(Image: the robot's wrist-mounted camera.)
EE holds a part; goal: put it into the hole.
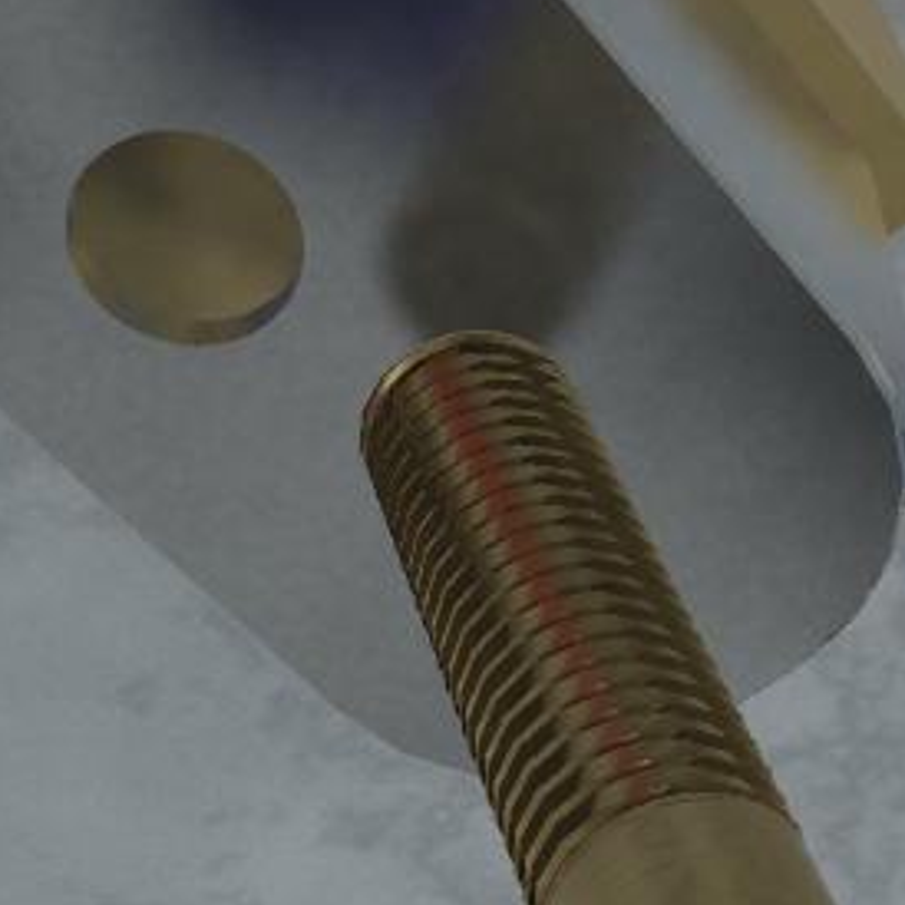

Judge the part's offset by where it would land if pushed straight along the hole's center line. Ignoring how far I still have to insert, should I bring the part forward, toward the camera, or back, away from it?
I should bring it forward.
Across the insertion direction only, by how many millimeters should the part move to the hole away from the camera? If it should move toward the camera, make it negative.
-3.6 mm
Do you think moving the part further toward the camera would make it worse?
No
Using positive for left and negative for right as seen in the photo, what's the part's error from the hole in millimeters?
-15.7 mm
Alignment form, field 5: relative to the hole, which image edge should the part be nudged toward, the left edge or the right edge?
Left edge
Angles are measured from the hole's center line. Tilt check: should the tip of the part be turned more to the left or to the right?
right
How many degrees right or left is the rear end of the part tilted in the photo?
12.7° right.
